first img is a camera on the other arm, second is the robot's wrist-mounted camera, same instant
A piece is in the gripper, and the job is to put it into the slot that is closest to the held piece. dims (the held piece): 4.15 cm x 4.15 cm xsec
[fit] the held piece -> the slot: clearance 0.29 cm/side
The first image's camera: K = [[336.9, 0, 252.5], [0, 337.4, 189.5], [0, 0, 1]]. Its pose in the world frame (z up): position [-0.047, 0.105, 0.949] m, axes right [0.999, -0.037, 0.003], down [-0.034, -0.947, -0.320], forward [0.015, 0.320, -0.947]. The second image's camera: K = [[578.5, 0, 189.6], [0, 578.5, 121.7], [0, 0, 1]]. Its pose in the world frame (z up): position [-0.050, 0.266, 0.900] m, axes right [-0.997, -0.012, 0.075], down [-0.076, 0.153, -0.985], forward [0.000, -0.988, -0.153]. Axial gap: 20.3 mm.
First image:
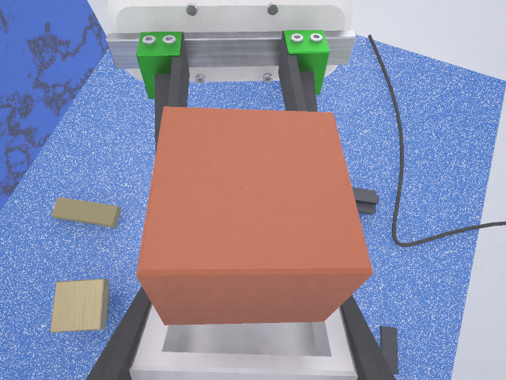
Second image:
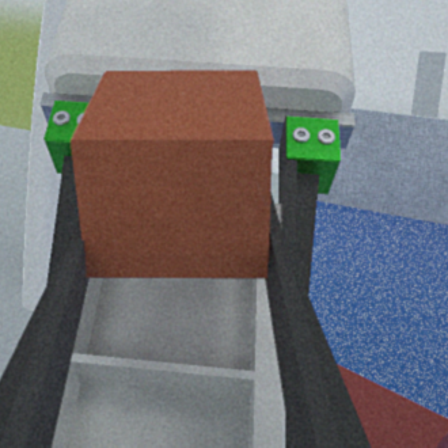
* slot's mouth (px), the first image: [248, 288]
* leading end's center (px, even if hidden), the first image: [243, 250]
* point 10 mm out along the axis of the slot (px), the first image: [249, 266]
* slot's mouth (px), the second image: [173, 277]
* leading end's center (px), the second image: [180, 228]
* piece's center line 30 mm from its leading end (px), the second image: [177, 124]
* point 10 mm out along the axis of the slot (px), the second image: [172, 260]
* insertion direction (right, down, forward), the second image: [0.00, 0.66, 0.75]
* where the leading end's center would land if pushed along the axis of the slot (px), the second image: [181, 265]
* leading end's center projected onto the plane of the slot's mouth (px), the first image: [242, 297]

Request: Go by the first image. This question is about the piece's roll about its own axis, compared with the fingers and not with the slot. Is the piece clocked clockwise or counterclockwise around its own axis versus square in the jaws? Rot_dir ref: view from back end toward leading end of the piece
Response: clockwise

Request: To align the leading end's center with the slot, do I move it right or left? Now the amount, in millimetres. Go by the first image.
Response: right, 2 mm

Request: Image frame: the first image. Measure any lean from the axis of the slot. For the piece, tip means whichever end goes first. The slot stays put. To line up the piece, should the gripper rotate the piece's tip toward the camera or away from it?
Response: Rotate the tip 24.0° toward the camera.

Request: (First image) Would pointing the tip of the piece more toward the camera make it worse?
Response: No

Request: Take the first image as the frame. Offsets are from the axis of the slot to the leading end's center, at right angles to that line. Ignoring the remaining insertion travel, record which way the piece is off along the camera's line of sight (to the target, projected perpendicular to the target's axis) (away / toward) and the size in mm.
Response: Toward, 4 mm

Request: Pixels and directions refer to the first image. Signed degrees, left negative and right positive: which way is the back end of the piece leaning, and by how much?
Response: +3.0°

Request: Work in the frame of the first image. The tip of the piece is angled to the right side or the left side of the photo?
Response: It is angled to the left side.

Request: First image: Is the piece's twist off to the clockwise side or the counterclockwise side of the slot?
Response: counterclockwise

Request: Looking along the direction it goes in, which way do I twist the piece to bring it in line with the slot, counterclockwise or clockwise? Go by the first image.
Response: Twist it 4.1° clockwise.
